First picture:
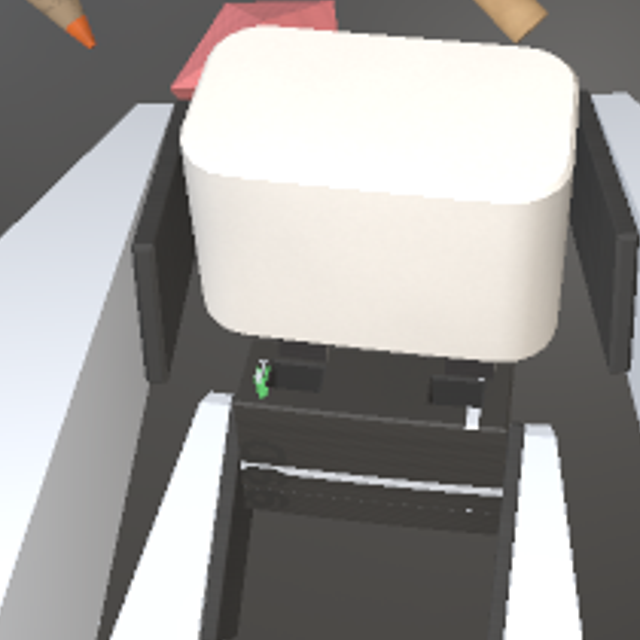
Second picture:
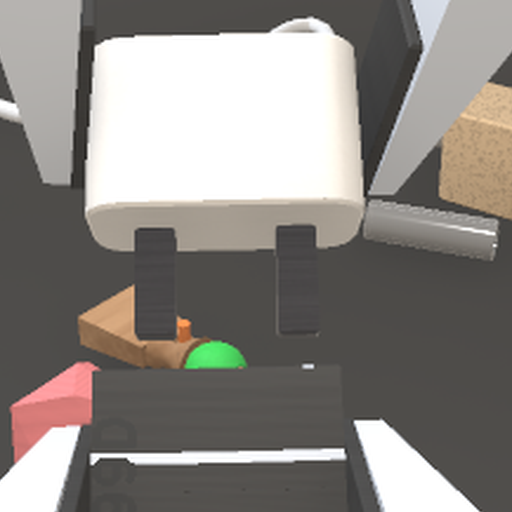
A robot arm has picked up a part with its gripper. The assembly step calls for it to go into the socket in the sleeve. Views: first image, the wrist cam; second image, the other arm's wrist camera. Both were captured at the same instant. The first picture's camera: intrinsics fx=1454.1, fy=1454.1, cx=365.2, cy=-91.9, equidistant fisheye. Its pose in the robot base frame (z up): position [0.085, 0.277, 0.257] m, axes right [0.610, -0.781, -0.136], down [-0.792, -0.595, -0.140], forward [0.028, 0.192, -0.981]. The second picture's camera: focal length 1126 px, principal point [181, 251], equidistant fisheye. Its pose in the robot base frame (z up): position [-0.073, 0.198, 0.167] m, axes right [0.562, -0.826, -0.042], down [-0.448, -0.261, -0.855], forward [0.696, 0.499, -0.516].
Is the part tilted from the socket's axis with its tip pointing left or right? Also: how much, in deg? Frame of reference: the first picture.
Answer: right, 0.4°
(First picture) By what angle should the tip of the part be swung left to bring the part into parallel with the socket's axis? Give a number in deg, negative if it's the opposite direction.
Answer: 0.4
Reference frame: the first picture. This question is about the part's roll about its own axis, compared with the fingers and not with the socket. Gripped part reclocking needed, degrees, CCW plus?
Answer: +9.4°
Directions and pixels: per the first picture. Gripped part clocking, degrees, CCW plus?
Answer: -9.4°
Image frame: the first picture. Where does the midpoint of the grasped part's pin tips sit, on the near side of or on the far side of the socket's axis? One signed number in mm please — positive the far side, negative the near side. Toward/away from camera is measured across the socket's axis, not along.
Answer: -1.1
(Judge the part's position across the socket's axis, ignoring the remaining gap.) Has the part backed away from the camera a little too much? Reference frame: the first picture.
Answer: No
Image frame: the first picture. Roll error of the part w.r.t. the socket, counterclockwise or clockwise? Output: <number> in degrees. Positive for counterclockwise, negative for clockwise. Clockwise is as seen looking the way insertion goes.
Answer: -0.6
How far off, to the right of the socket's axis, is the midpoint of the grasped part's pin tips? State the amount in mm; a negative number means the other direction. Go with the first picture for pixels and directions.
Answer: 1.7
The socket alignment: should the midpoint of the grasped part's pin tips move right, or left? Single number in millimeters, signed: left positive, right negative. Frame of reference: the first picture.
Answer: 1.7
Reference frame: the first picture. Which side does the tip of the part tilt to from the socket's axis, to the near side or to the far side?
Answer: far side
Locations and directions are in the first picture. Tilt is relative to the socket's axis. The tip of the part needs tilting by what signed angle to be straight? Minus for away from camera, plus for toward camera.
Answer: +5.4°
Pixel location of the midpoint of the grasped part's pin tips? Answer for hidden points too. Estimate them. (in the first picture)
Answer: [387, 358]
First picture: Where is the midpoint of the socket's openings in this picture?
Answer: [375, 383]
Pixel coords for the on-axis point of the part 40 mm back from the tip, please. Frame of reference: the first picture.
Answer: [383, 143]
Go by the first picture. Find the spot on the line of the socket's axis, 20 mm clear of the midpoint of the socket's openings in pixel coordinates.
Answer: [373, 279]
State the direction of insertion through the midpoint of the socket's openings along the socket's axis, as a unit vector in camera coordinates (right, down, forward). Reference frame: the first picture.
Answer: [0.02, 0.87, 0.49]
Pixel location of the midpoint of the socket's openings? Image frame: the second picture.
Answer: [216, 377]
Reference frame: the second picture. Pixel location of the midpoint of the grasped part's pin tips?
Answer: [227, 337]
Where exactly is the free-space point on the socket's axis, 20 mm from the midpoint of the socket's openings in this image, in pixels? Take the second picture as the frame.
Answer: [213, 256]
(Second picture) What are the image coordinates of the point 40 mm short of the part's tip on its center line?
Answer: [222, 99]
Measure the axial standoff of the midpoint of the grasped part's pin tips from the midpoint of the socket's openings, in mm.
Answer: 6.2 mm
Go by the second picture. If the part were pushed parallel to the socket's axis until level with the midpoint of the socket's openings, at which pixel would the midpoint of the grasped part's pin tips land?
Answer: [228, 376]
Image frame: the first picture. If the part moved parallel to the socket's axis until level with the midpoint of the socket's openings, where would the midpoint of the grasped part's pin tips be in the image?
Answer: [388, 389]
